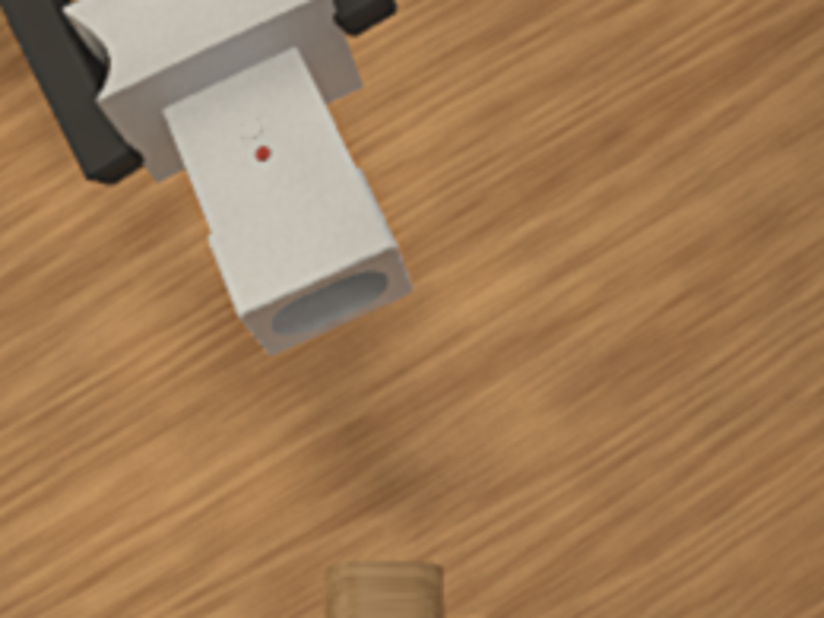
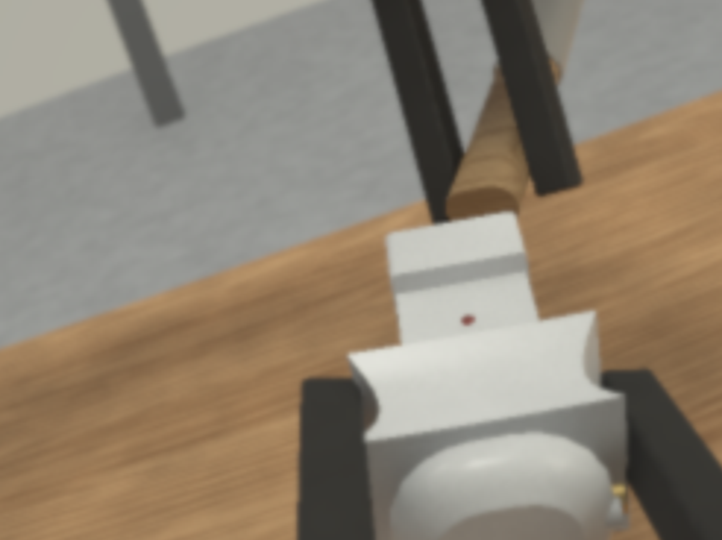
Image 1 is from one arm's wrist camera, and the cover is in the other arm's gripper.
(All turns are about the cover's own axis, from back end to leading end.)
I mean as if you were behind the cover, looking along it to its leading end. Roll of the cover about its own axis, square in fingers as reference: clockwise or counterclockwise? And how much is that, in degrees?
11.1 deg counterclockwise
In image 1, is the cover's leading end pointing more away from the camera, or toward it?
toward
